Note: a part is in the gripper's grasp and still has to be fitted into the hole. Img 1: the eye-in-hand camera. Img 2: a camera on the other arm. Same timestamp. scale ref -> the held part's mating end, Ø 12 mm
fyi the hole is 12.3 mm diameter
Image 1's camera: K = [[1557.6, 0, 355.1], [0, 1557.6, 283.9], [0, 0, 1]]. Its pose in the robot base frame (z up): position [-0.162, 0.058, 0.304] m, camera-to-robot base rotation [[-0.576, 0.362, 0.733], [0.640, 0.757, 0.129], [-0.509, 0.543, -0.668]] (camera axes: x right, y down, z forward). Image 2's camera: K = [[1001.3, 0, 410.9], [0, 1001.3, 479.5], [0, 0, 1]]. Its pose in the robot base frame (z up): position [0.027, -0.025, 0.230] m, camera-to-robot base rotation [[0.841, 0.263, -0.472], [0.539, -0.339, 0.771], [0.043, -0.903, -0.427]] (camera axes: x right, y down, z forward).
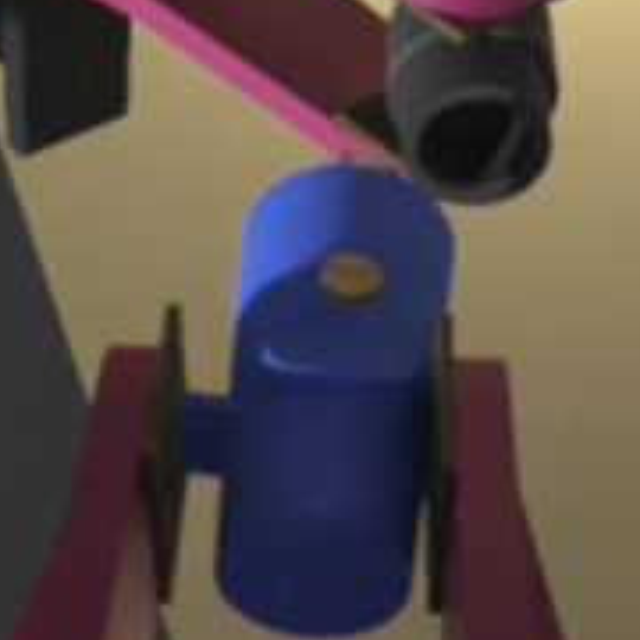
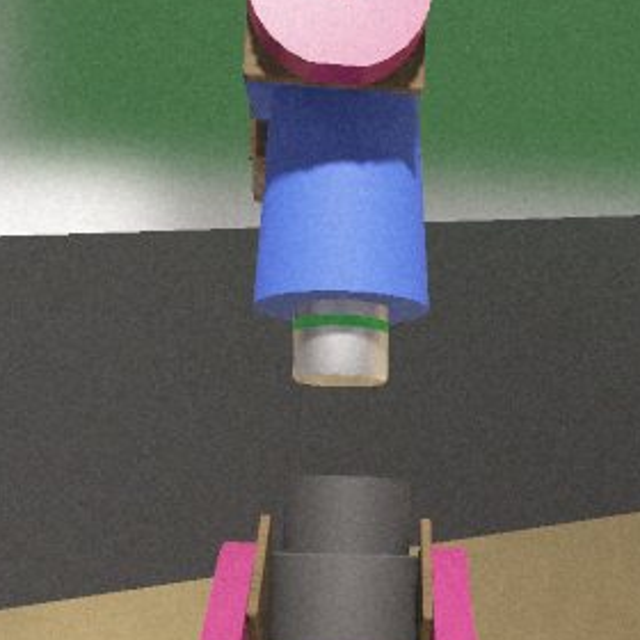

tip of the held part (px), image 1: (354, 193)
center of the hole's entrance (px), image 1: (475, 148)
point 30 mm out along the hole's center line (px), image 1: (484, 333)
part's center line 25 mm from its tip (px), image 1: (336, 357)
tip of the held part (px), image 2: (340, 381)
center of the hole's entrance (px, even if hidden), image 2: (347, 480)
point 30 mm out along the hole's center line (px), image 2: (353, 268)
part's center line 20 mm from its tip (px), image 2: (343, 223)
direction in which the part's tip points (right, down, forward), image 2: [-0.01, 1.00, -0.03]
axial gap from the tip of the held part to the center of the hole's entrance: 12 mm
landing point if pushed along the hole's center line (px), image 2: (337, 472)
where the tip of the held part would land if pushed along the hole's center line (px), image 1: (357, 128)
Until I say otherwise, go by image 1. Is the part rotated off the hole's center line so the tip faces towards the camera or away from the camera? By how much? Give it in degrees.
1° away
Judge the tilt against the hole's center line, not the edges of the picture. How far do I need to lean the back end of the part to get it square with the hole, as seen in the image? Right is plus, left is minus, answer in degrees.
2°
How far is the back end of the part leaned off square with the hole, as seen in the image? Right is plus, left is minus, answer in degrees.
-2°
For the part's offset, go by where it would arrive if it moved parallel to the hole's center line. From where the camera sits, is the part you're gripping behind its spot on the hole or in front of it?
In front
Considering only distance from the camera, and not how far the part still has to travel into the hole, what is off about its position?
It is too close to the camera
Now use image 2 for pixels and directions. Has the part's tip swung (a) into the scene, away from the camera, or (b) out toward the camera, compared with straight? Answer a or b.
a
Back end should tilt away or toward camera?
away
